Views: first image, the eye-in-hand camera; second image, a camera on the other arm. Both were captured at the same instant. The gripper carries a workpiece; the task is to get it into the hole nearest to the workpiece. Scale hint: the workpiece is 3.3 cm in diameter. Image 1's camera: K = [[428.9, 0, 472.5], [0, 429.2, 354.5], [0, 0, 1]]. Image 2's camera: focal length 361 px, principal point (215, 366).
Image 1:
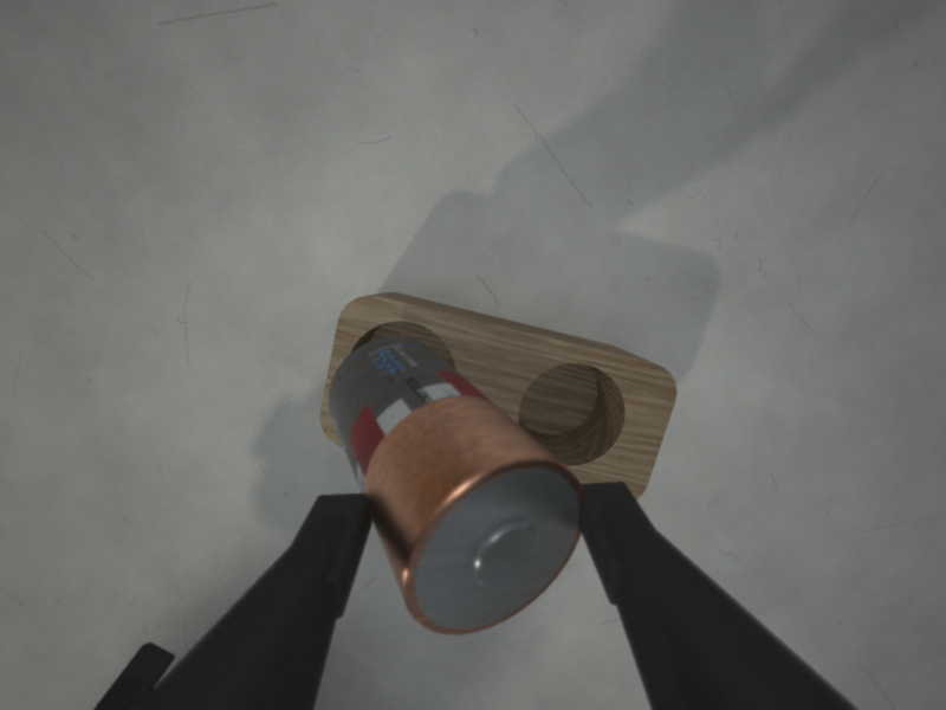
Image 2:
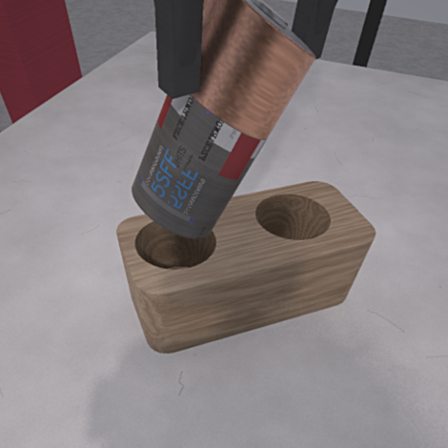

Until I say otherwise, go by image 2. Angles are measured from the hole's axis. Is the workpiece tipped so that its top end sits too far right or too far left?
right
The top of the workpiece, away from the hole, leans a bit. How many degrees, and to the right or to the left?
28° to the right
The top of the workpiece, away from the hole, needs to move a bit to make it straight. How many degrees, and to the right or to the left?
28° to the left
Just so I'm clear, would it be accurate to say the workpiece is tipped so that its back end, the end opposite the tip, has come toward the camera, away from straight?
No
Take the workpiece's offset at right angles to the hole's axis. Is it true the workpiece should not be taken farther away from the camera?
No
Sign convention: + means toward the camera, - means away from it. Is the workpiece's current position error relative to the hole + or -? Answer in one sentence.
The error is +.
